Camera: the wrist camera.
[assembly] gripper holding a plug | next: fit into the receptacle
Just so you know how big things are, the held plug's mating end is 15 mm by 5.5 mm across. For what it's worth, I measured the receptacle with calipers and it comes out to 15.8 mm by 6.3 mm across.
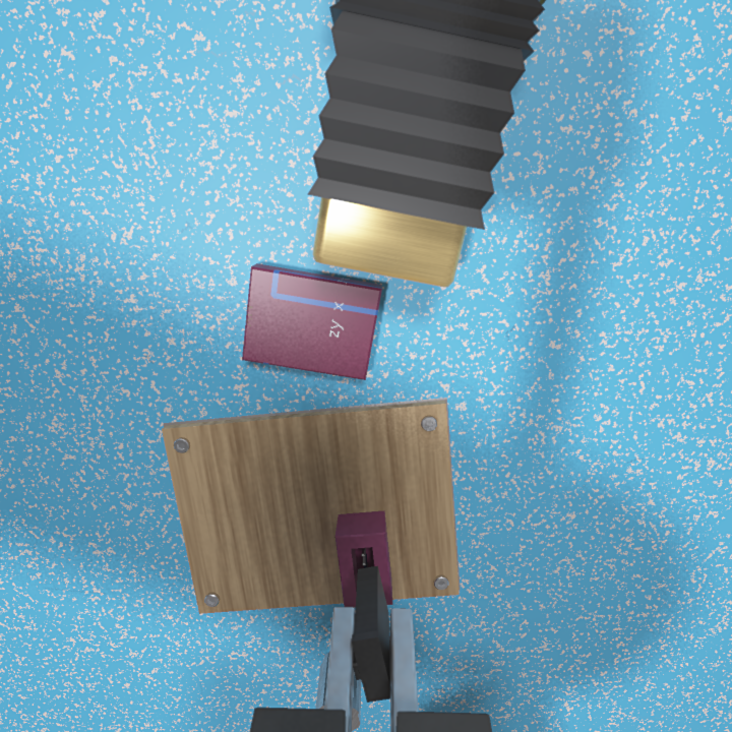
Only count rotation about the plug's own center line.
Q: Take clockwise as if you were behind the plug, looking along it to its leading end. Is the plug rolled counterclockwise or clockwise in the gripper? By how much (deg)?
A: Counterclockwise, 12.5°
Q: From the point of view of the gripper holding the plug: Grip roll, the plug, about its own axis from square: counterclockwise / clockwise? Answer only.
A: Counterclockwise
